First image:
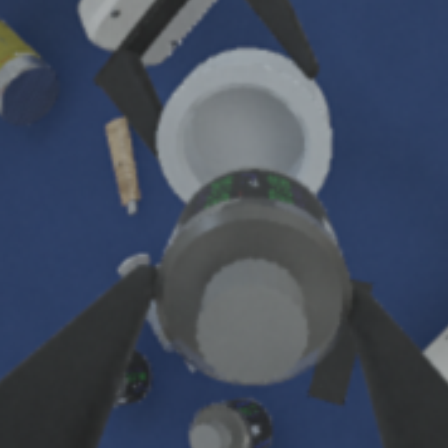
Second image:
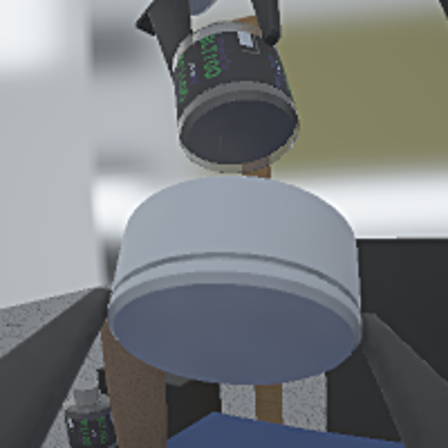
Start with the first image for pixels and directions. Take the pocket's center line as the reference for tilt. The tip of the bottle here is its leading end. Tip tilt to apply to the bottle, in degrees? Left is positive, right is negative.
-2.9°
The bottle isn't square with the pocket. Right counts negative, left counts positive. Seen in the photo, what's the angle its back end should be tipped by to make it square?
2.9°
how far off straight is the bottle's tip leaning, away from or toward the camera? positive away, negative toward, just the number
+11.0°
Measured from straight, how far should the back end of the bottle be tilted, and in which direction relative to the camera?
11.0°, away from the camera
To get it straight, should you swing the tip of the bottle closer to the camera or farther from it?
closer
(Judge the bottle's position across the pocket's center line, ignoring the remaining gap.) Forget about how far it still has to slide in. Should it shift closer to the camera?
Yes
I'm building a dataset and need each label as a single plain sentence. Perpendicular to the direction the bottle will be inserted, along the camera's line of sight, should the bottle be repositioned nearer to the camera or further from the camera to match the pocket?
It should be repositioned nearer to the camera.
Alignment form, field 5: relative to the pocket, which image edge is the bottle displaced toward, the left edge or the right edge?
Right edge
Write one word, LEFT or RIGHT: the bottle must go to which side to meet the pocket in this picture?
LEFT
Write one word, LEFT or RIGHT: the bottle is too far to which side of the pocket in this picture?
RIGHT
